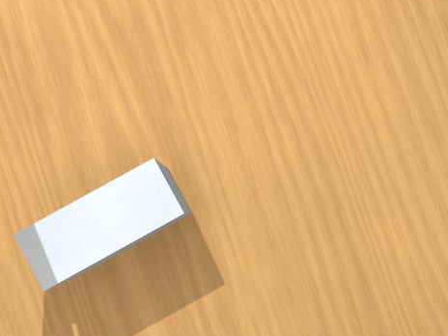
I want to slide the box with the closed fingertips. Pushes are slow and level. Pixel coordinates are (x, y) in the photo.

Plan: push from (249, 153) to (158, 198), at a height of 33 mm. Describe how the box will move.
It slides along with almost no turn.

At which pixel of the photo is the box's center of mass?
(113, 222)
